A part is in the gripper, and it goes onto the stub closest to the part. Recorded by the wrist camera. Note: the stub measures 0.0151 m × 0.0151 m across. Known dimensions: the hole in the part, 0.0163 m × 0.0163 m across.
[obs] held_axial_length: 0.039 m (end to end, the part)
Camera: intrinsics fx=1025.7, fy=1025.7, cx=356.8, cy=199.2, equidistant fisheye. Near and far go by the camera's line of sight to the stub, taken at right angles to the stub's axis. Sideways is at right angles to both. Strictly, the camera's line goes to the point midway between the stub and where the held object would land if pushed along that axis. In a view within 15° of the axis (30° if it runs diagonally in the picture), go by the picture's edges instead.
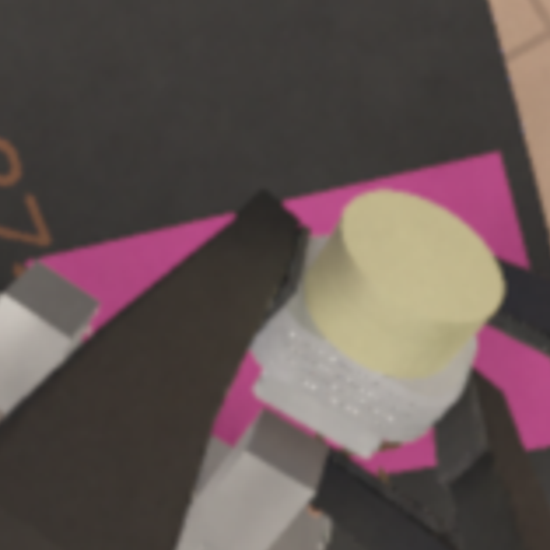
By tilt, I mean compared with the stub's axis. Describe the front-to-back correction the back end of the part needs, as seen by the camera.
Leaning away from the camera

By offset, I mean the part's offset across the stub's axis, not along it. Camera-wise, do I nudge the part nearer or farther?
nearer

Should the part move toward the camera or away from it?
toward

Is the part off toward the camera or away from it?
away
